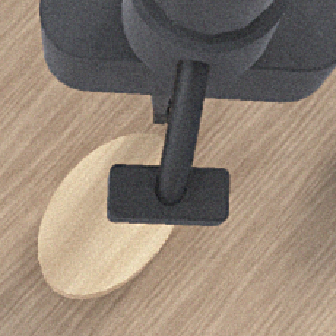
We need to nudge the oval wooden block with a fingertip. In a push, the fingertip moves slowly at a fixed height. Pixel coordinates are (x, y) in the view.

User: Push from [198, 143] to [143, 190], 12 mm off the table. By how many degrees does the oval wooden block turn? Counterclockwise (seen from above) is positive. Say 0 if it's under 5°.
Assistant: 0
